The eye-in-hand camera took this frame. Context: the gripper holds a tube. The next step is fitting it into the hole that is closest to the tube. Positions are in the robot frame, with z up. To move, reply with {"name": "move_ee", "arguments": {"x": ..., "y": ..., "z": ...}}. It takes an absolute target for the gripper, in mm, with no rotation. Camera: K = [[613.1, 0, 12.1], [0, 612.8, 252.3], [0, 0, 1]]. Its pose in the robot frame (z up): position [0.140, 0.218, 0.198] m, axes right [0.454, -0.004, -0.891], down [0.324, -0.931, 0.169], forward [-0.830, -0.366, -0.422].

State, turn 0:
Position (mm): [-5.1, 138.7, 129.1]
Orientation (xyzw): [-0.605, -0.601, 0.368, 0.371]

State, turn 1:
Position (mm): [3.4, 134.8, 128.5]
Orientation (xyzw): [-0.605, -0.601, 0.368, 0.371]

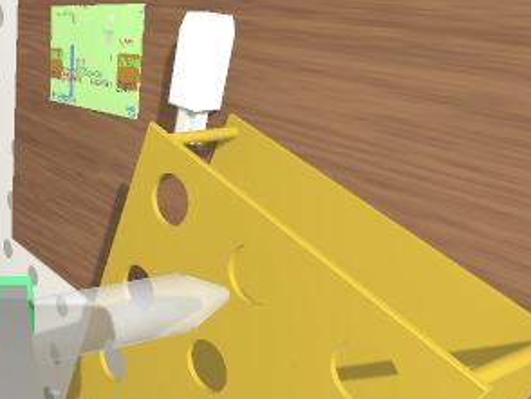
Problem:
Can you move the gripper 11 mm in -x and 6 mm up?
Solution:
{"name": "move_ee", "arguments": {"x": -7.6, "y": 134.8, "z": 134.5}}

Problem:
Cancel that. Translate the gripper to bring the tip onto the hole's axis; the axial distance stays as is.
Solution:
{"name": "move_ee", "arguments": {"x": -0.2, "y": 136.9, "z": 128.5}}
